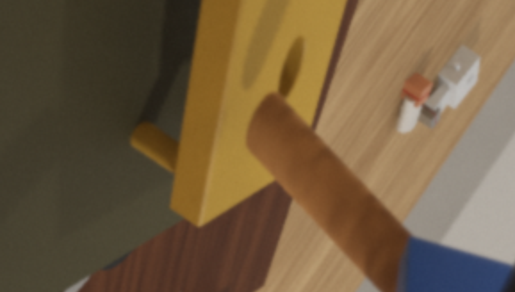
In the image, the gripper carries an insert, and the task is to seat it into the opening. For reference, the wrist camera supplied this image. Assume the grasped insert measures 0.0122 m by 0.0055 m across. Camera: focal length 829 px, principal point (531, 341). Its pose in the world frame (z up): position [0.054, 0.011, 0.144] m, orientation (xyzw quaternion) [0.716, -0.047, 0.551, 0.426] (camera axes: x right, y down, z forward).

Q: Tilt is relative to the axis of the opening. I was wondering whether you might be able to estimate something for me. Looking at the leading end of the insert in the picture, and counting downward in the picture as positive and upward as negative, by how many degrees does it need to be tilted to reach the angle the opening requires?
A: +12°
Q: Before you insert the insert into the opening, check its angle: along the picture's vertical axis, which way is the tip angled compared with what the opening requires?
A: Up
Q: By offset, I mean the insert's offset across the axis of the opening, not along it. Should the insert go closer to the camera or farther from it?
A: Farther
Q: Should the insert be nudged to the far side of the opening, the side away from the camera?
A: Yes
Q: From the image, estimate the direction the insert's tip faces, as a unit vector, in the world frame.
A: [0.21, 0.10, -0.97]
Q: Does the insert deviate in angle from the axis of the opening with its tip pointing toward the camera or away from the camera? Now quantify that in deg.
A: Away, 6 degrees
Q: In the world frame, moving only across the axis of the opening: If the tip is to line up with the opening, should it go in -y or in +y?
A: +y
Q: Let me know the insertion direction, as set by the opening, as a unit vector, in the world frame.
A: [0.00, 0.00, -1.00]
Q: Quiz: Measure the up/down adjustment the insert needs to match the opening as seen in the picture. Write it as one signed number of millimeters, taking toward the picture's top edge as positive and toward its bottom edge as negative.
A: +9.6 mm
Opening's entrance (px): (292, 69)
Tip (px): (261, 120)
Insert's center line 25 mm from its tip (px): (368, 235)
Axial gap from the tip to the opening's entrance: 5.2 mm
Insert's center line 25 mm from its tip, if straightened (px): (395, 210)
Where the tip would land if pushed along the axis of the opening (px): (234, 102)
